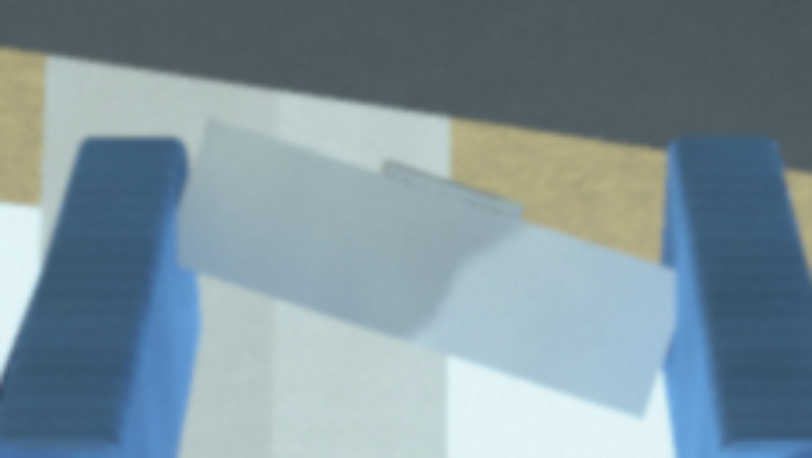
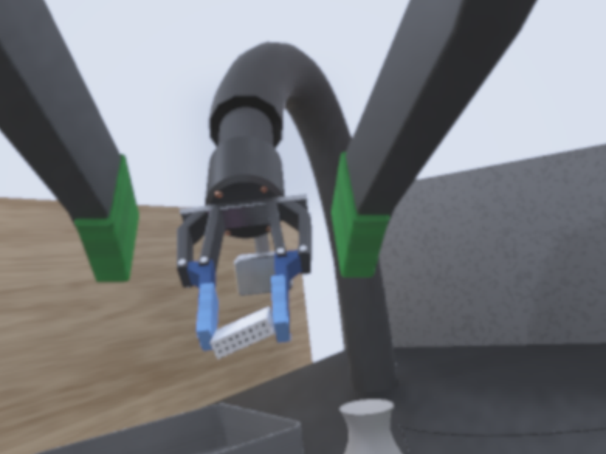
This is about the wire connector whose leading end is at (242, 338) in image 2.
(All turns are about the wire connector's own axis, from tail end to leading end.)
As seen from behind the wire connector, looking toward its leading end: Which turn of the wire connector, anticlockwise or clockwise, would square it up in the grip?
Anticlockwise

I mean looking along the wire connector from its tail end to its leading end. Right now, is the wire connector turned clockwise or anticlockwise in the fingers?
Clockwise

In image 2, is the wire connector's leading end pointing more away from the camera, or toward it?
Toward

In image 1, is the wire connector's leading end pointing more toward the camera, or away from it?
Away

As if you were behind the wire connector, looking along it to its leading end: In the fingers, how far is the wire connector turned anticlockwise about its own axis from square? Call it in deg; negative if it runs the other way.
-18
